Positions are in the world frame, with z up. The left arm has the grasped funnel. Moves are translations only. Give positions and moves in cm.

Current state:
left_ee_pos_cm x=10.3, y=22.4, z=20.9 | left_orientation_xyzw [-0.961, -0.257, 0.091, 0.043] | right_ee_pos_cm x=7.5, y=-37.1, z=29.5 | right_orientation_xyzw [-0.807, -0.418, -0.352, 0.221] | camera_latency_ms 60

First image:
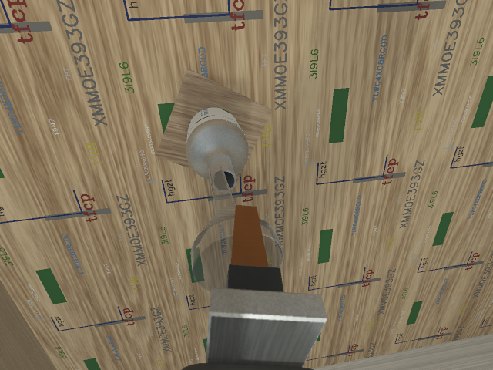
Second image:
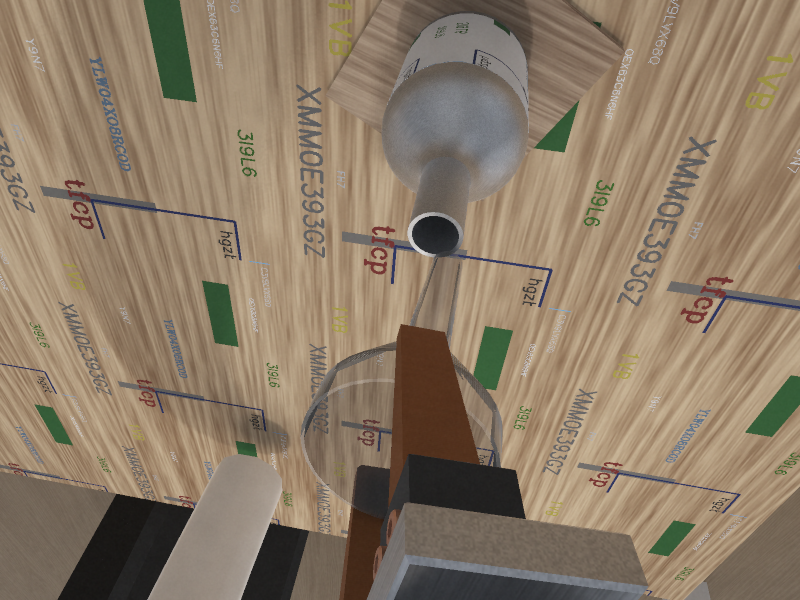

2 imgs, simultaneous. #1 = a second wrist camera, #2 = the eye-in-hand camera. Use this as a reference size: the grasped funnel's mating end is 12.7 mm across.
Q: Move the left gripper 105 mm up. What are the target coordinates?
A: x=10.3, y=22.4, z=31.4

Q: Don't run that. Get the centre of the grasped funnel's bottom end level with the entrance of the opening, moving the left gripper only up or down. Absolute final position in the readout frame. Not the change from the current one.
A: x=10.3, y=22.4, z=20.8
